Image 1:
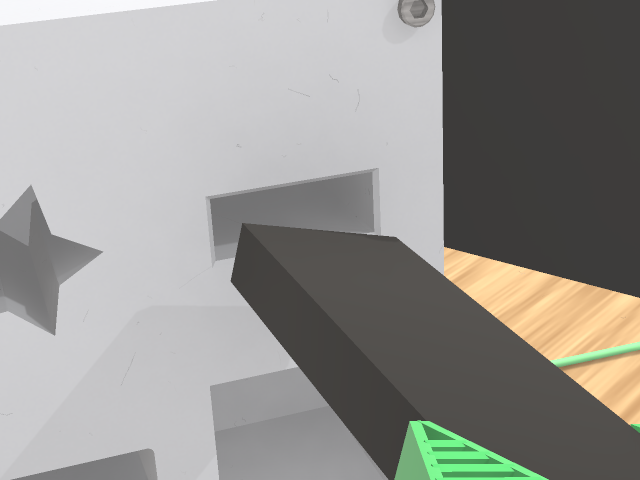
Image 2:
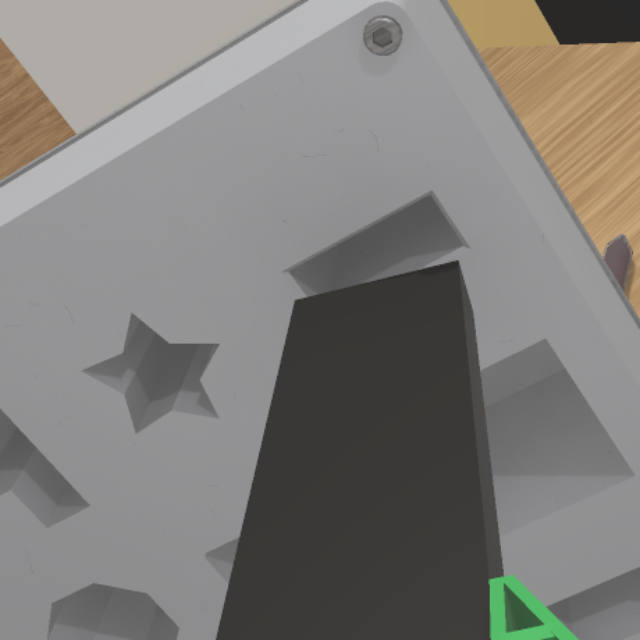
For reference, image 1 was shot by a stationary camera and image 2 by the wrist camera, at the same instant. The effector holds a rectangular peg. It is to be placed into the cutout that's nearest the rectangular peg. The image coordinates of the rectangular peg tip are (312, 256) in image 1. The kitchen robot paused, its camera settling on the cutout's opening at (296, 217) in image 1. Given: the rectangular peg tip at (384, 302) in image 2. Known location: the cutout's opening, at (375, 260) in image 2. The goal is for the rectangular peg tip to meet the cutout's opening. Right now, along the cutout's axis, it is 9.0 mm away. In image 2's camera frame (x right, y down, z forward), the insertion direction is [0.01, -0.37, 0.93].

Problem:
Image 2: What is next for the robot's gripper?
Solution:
Twist the rectangular peg 16° counterclockwise, as seen from its back end. Shift the rectangular peg 2.8 mm left and 3.5 mm to the near side. Then guide it straight in.
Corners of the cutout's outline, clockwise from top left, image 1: (211, 200), (374, 173), (376, 233), (216, 262)
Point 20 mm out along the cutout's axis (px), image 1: (331, 255)
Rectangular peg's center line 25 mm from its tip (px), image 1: (366, 309)
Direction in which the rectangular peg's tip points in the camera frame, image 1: [-0.37, -0.34, 0.87]
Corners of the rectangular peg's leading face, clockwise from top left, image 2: (303, 300), (453, 264), (465, 304), (317, 340)
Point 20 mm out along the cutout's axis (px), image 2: (367, 317)
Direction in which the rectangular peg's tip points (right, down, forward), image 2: [-0.02, -0.35, 0.94]
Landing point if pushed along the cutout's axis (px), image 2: (387, 278)
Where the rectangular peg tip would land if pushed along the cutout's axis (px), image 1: (297, 239)
